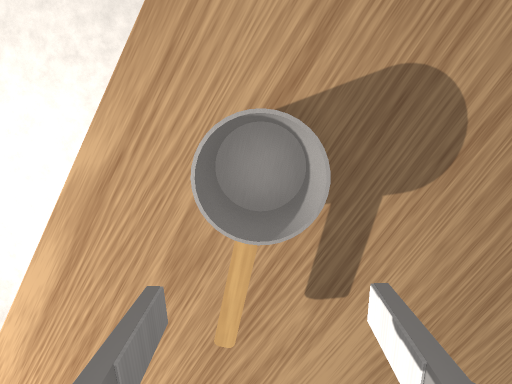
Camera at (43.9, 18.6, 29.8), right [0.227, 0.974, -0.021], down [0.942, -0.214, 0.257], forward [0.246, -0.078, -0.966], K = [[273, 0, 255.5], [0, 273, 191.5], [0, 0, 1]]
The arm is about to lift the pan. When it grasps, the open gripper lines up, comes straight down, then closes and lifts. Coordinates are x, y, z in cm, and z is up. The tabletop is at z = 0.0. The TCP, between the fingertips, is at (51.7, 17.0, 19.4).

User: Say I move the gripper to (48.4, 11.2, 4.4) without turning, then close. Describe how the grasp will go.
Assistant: It's held firmly, and lifts cleanly.

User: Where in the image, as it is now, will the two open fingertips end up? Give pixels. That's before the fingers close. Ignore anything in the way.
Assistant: (150, 184) and (243, 182)
